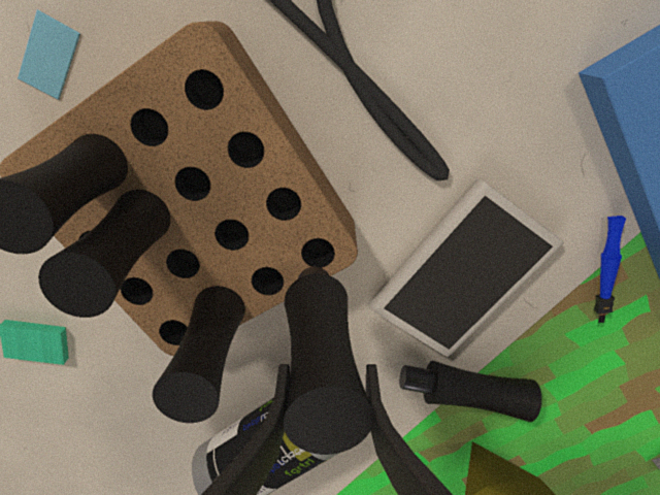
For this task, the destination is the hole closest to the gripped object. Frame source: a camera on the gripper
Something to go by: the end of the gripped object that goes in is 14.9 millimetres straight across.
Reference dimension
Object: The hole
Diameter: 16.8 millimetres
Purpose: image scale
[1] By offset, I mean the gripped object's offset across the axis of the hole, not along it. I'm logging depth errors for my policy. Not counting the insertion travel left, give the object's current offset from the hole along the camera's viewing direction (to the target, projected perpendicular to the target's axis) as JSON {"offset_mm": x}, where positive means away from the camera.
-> {"offset_mm": 1.2}
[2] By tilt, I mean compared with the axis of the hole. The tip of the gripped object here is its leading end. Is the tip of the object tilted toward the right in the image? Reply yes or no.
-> no
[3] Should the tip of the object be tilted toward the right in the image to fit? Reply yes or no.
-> yes
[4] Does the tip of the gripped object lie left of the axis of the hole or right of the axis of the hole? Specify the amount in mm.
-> Left, 1.2 mm
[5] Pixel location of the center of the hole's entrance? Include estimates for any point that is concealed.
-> (318, 253)
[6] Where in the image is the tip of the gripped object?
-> (314, 280)
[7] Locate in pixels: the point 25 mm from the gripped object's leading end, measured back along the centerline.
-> (317, 310)
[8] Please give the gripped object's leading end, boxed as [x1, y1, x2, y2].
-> [298, 266, 329, 293]
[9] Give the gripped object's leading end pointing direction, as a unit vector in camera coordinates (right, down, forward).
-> [-0.08, -0.43, 0.90]
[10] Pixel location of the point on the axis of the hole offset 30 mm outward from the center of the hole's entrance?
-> (316, 283)
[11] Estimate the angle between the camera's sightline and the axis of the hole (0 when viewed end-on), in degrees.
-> 26°
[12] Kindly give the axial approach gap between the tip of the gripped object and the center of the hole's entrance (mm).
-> 25.2 mm
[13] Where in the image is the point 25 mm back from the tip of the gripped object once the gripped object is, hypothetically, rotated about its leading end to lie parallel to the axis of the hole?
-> (312, 311)
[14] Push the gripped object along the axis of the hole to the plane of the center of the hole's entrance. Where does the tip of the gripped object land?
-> (315, 255)
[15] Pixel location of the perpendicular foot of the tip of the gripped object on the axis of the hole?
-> (316, 278)
